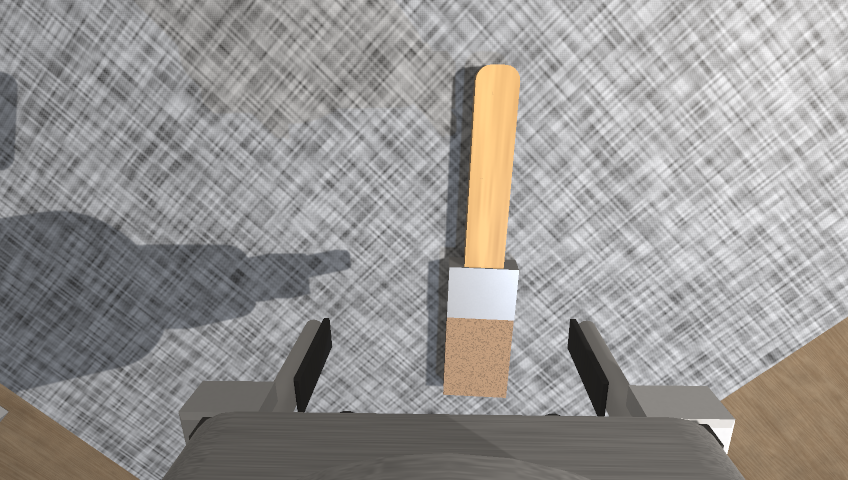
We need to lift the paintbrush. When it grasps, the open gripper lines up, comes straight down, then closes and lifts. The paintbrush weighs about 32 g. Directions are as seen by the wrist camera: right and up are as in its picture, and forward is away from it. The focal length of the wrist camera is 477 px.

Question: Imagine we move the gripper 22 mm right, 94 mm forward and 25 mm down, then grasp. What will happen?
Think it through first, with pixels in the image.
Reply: Open fingertips: [416, 346] and [555, 347]
Their height above the table: 20 mm
Way in: clear.
Between the pads: nothing. They close 8 mm short of it.
Answer: The fingers miss it, and close on air.
